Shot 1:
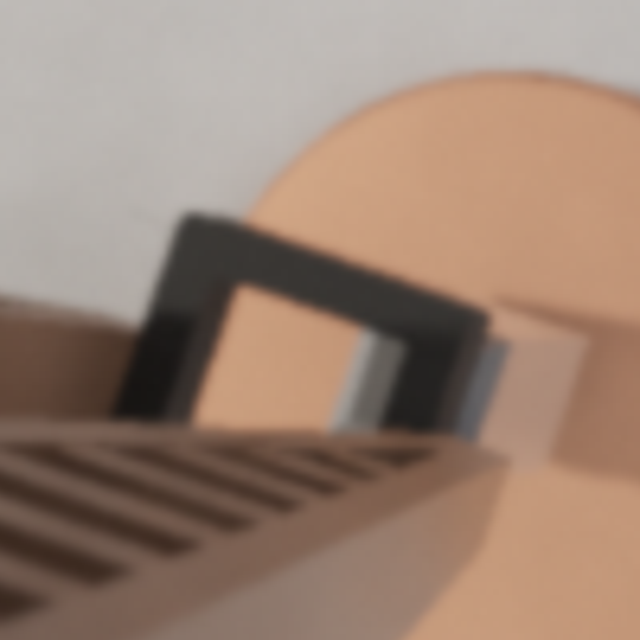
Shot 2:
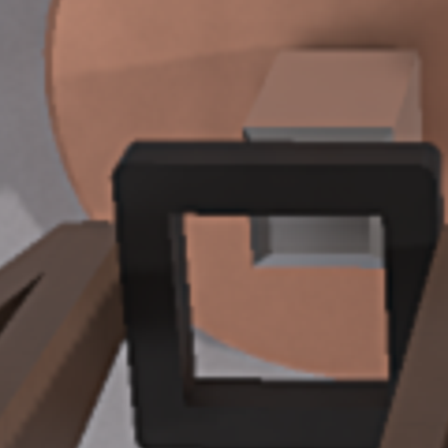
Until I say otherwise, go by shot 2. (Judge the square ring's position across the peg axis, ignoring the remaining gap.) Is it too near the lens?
Yes

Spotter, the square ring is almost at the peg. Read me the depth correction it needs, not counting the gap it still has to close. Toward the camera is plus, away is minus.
-1 mm
